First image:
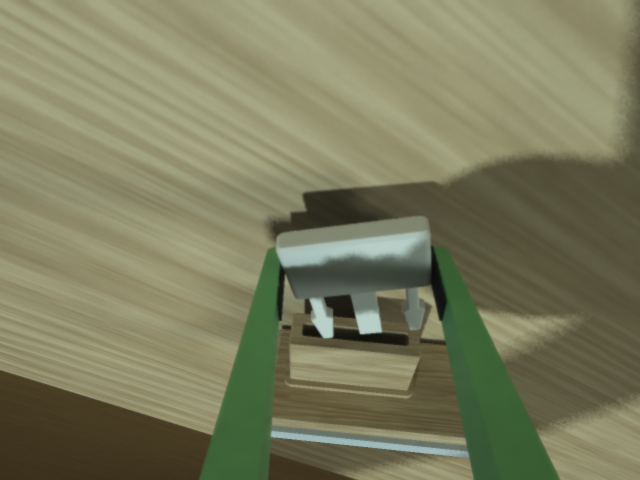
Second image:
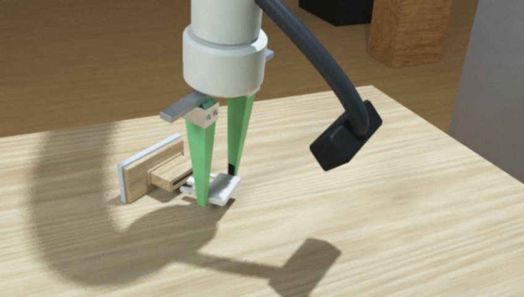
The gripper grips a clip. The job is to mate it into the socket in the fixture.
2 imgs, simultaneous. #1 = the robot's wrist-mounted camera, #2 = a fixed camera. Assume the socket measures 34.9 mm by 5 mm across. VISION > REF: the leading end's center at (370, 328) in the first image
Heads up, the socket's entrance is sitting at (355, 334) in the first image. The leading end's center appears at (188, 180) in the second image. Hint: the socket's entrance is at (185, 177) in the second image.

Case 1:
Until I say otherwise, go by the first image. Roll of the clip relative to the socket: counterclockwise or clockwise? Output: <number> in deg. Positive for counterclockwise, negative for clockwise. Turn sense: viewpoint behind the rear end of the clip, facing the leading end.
5
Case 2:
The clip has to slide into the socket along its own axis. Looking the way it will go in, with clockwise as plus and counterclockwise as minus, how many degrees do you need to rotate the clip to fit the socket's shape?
+5°
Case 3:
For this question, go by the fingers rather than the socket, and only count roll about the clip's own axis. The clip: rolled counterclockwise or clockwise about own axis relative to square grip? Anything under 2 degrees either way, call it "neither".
neither
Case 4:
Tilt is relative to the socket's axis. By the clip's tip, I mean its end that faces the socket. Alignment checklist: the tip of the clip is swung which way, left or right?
right
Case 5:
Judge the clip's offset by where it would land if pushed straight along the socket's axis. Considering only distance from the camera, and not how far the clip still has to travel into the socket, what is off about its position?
It is too close to the camera
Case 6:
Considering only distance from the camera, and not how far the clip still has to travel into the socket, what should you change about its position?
Move it farther from the camera
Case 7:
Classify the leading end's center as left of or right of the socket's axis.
Right
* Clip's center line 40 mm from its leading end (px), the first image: (353, 248)
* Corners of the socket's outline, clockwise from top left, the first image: (303, 322), (408, 332), (408, 346), (301, 335)
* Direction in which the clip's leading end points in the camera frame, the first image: [0.18, 0.64, 0.75]
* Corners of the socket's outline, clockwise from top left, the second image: (172, 183), (197, 167), (198, 171), (173, 187)
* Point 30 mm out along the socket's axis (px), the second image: (209, 187)
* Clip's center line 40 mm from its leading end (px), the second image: (226, 190)
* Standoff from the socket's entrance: 7.4 mm
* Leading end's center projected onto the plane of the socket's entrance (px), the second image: (182, 177)
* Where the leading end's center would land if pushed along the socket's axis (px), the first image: (368, 340)
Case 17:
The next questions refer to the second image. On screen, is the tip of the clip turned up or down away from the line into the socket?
down
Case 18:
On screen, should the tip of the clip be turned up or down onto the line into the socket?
up
